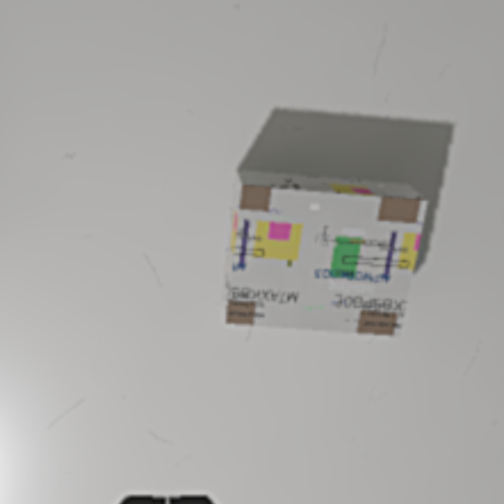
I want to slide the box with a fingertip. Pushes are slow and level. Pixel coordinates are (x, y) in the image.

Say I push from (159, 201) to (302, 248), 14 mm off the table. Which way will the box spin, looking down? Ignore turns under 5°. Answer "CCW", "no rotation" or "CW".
no rotation
